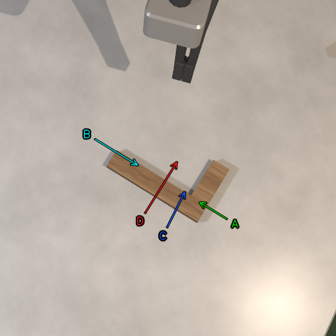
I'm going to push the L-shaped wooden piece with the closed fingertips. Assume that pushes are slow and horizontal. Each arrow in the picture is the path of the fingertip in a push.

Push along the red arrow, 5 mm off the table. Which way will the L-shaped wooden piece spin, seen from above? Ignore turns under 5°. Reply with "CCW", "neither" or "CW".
CW
